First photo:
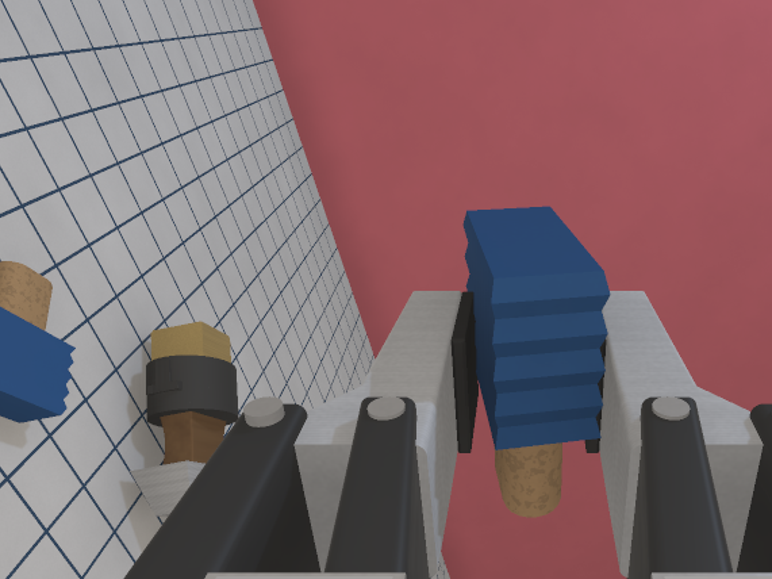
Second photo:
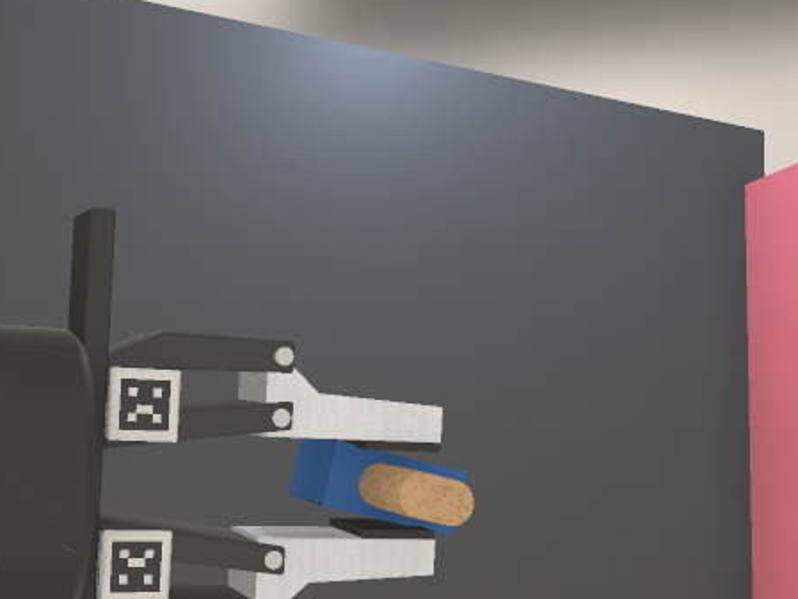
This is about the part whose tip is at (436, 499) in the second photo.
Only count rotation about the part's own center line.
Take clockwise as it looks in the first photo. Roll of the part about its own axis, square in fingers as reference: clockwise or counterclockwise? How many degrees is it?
Counterclockwise, 11°
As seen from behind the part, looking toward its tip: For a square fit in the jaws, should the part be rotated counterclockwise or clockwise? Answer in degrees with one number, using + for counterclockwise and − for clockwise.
-11
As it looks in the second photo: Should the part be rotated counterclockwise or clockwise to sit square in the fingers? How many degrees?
Counterclockwise, 11°
